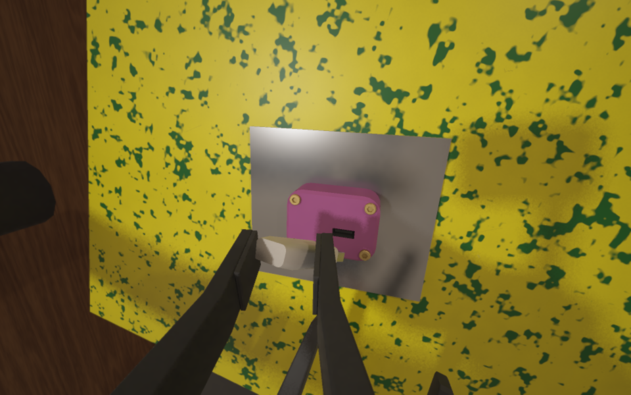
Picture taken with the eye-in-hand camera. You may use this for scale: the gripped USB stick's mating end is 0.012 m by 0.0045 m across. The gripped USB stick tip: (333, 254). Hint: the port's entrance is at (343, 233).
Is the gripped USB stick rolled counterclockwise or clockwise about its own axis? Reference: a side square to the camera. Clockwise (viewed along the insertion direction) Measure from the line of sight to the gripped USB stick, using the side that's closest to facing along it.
Clockwise
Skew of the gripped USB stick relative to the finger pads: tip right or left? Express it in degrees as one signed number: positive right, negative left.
31
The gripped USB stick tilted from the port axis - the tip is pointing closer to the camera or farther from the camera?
Farther
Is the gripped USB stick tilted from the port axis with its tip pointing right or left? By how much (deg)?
27 degrees right
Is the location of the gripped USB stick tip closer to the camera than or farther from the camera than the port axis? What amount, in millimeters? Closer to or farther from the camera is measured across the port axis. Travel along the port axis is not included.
5.4 mm farther
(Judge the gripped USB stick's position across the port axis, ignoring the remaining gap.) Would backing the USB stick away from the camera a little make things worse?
Yes
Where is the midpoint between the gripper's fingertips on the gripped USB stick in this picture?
(287, 249)
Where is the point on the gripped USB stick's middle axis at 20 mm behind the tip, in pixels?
(311, 253)
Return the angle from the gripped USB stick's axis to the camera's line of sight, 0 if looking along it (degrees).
29
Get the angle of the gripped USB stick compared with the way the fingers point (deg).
49
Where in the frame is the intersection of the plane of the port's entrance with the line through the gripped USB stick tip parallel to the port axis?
(338, 241)
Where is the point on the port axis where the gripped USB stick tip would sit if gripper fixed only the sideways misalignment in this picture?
(339, 245)
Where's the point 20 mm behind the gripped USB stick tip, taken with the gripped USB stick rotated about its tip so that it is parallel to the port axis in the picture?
(325, 275)
